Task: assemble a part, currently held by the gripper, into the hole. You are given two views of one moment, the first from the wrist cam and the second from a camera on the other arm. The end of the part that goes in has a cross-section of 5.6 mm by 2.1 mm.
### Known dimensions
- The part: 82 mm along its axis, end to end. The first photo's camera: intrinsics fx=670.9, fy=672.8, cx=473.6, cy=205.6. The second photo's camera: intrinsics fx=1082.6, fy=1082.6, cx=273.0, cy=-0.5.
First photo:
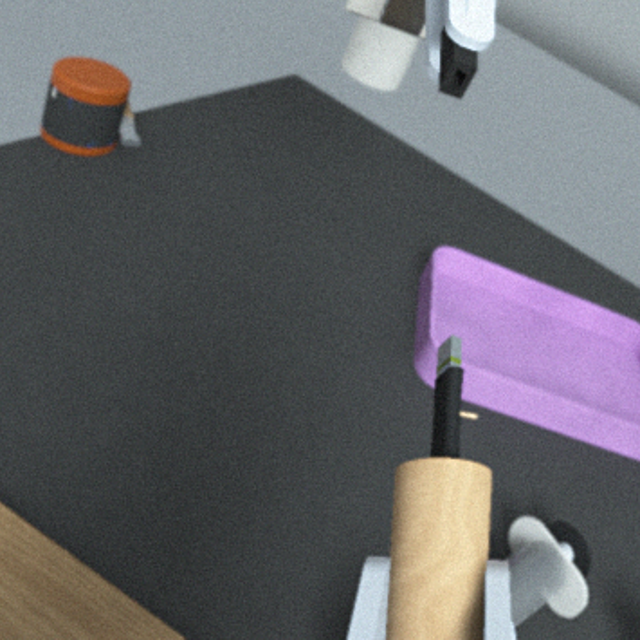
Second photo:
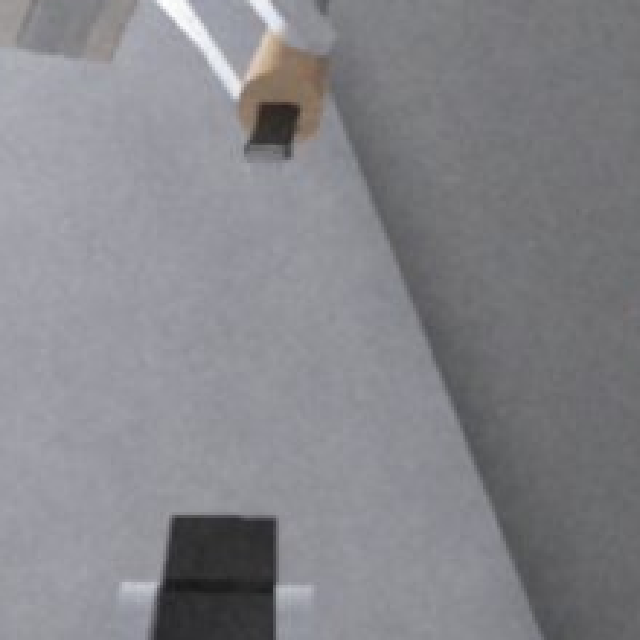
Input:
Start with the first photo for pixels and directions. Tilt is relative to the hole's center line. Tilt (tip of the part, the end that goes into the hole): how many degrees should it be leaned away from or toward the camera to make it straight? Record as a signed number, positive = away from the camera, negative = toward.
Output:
5°
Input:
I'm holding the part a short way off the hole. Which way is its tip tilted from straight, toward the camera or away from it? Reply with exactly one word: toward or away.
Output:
toward
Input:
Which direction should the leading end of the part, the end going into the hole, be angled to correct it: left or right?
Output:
left
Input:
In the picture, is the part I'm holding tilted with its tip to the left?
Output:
No
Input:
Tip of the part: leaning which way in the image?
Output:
Right
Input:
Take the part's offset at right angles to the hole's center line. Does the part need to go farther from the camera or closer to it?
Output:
Closer to the camera, by 1.4 mm.
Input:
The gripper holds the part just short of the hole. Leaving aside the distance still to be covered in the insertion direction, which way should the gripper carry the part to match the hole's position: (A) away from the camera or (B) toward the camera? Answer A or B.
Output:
B
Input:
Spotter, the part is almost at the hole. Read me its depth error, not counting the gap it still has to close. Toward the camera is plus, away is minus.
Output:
-1.4 mm
